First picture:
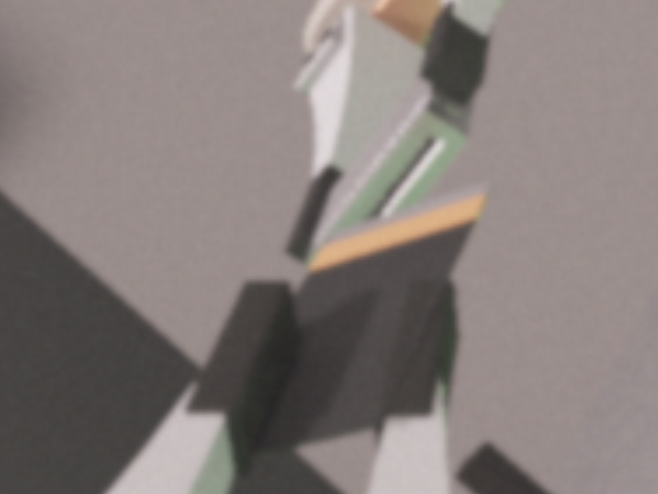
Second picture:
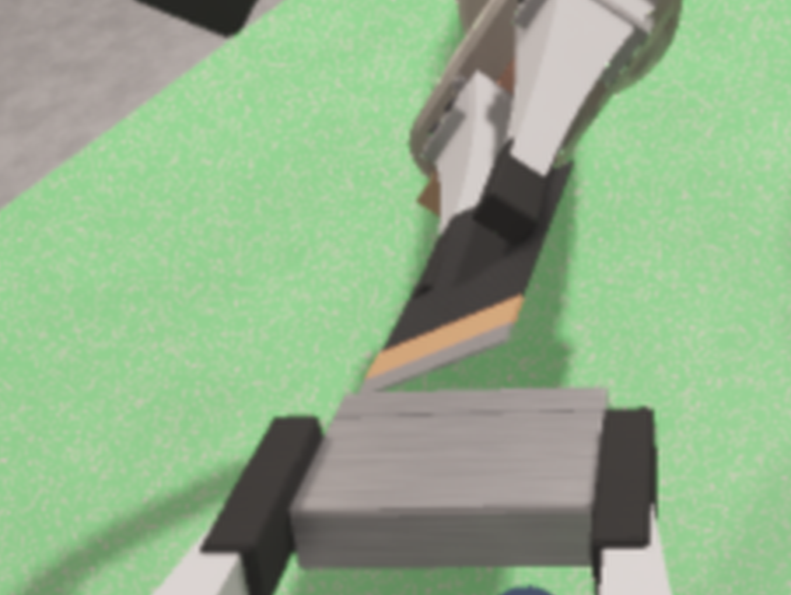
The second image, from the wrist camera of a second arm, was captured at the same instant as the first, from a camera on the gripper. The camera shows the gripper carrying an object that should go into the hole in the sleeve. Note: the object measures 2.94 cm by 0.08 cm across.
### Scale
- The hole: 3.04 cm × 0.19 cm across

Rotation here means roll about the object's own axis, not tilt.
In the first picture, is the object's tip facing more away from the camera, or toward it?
Away

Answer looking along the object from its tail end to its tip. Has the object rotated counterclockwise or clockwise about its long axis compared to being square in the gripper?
Counterclockwise
